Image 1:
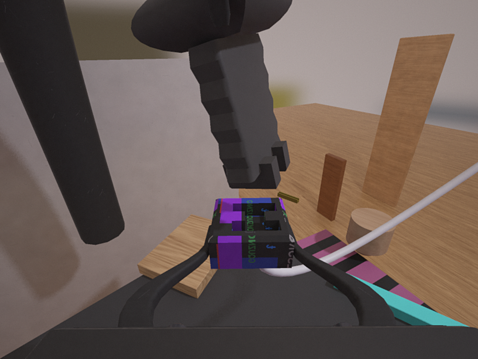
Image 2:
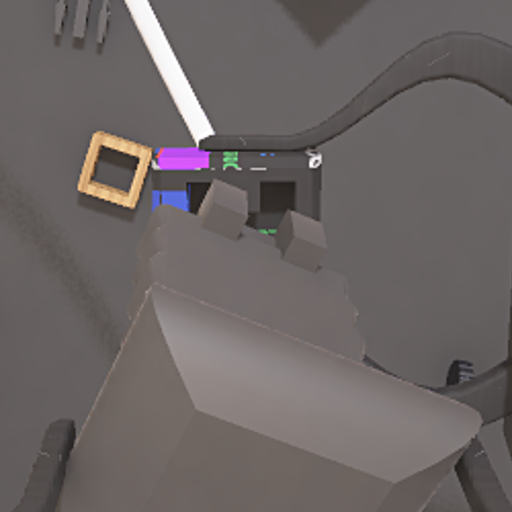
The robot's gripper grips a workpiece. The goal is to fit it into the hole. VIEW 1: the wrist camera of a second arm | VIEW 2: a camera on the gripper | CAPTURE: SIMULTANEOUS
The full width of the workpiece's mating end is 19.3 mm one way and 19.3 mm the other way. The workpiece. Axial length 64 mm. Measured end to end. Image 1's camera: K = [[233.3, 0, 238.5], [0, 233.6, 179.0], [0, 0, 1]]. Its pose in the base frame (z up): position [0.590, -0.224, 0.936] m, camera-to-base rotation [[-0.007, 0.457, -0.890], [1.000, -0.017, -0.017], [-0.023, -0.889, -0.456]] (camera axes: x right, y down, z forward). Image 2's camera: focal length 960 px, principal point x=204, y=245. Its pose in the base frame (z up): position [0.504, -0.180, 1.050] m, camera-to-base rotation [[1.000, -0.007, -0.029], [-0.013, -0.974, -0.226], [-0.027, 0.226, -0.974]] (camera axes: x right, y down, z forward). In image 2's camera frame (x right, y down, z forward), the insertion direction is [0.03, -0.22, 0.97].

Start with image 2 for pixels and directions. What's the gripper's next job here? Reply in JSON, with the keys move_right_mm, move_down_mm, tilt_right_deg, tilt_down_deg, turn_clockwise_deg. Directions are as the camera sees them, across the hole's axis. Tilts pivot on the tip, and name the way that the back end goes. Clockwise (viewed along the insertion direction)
{"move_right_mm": -0.1, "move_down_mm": 2.3, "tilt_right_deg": -1, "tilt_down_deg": -14, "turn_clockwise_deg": -25}
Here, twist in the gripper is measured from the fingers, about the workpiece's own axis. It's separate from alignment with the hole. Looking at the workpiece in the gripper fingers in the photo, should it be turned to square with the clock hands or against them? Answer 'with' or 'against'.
against
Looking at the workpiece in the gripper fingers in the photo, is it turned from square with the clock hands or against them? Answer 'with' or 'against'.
with
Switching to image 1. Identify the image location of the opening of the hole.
x=255, y=215
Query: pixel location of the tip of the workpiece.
x=261, y=176
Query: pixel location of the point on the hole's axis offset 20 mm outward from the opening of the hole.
x=255, y=174
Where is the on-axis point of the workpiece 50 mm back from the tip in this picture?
x=226, y=35
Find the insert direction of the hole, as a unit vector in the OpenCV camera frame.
[0.02, 0.89, 0.46]
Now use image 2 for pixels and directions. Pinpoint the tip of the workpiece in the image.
x=243, y=246
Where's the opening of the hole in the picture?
x=241, y=235
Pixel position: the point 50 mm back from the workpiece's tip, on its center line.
x=253, y=432
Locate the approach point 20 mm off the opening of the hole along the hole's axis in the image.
x=242, y=261
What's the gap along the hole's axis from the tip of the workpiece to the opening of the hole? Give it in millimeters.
19 mm
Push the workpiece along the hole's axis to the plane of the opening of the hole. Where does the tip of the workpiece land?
x=242, y=223
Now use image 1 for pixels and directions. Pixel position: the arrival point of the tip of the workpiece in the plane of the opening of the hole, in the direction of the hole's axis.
x=260, y=215
